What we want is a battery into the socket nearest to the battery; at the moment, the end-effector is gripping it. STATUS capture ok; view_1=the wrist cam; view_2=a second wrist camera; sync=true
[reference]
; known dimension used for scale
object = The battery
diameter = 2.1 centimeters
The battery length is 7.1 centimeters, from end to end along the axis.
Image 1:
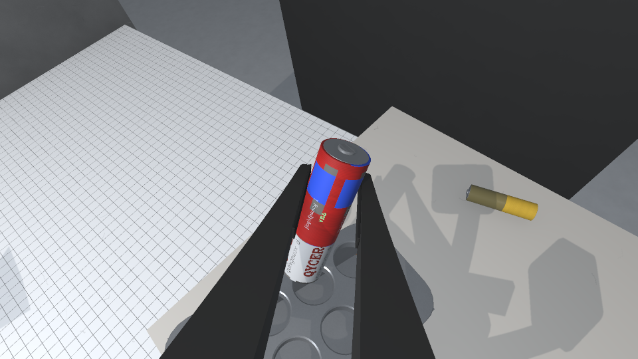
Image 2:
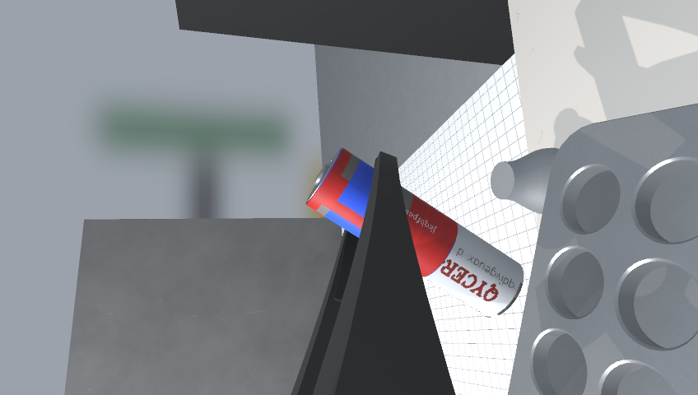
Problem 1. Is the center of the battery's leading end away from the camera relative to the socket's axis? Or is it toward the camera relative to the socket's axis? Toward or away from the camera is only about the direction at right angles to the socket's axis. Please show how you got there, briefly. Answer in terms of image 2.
Image 2: tip at [501, 289], socket at [572, 281]
Image 1: tip at [301, 267], socket at [313, 283]
Let g be the gap along the axis, d the offset away from image 2's camera, and s the offset downward in image 2
s ≈ 7.1 mm
In image 2 it looks 20.0 mm out along the axis: 0.71 g + 0.71 d - 0.02 s = 20.0
In image 1 it looks -7.3 mm across the axis (right is positive): -0.71 d - 0.71 s = -7.3
Solving: g = 25.2 mm, d = 3.2 mm
=> away

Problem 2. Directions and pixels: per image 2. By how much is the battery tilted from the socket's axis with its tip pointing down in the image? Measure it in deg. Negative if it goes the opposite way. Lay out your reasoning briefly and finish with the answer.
Tip at [501, 289]
50 mm back along its center line: [376, 209]
If it were straight, that would be at [361, 263]
The difference has a component of 55.9 px up in the image
At about 3.26 px/mm, that's 55.9 / 3.26 = 17.1 mm
Its back end leans asin(17.1 / 50) = 20° that way, so its tip points down in the image
=> 20

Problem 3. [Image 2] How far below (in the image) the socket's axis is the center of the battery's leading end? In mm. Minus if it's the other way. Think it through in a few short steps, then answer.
Tip at [501, 289], socket at [572, 281]
Gap along the axis ≈ 25.2 mm
Pushed straight in, it lands at [561, 300]
Its miss has a component of 20.7 px down in the image
Scale that way ≈ 2.92 px/mm
Offset = 20.7 / 2.92 = 7.1 mm
=> 7.1

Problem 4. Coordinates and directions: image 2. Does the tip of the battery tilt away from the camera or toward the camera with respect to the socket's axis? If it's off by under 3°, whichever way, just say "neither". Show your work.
If it were straight, the battery would be seen about 53° from end-on
It's seen about 59° from end-on
Its back end leans 59 - 53 = 6° away from the camera, so its tip points toward the camera
=> toward
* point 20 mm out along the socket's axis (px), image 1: [315, 268]
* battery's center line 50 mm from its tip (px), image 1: [331, 190]
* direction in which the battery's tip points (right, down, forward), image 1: [-0.28, 0.80, 0.52]
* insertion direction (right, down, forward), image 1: [-0.07, 0.64, 0.76]
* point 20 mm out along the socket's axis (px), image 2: [524, 271]
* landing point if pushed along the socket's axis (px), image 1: [300, 286]
